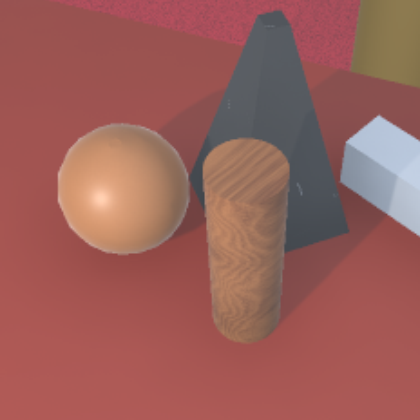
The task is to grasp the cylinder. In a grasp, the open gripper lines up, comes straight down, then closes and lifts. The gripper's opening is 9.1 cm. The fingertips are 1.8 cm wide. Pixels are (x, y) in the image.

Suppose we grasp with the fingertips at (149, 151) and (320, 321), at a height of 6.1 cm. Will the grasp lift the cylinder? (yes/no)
yes
